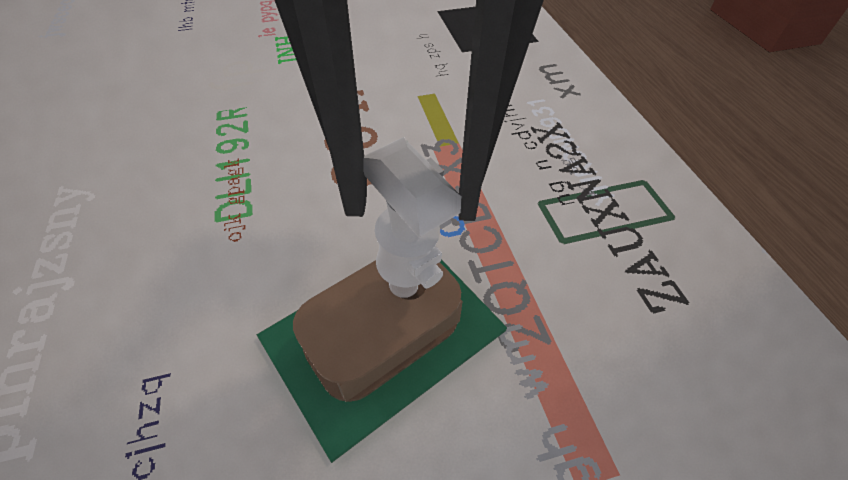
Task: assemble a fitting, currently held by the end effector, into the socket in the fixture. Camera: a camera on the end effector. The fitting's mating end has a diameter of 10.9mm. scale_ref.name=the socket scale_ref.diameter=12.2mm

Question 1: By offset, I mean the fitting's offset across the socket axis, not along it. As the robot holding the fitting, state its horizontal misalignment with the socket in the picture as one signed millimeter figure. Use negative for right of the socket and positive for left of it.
+2.2 mm

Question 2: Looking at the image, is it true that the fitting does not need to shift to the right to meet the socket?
No

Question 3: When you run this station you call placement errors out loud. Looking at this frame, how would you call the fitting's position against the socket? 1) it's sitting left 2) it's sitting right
1

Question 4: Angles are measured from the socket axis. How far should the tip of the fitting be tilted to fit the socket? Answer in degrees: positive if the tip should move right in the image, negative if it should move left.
+3.2°

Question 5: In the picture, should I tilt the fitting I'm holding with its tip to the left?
No

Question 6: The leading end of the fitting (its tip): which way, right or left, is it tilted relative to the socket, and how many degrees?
Left, 3.2°

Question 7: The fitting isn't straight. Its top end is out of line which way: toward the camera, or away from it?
toward
